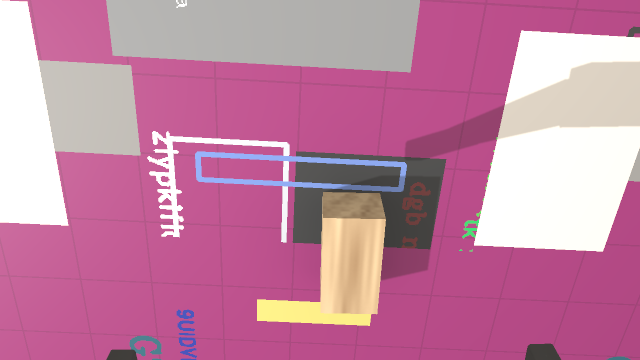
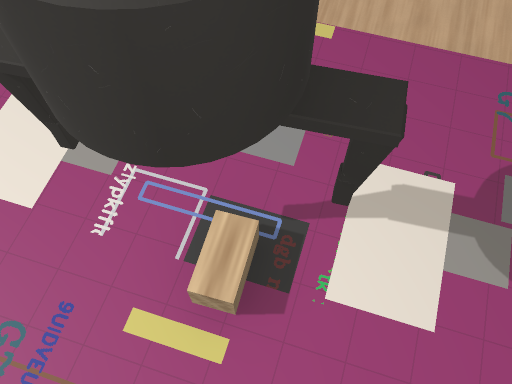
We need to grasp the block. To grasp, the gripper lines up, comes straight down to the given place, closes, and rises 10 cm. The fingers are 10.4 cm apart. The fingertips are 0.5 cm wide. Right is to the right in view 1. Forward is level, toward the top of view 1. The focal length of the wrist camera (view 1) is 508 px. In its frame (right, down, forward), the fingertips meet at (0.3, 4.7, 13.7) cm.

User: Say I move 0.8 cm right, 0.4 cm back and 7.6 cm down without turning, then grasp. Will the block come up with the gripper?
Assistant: Yes.

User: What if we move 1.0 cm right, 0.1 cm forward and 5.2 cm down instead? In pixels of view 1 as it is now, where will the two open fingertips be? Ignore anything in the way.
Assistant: (212, 249) and (501, 244)
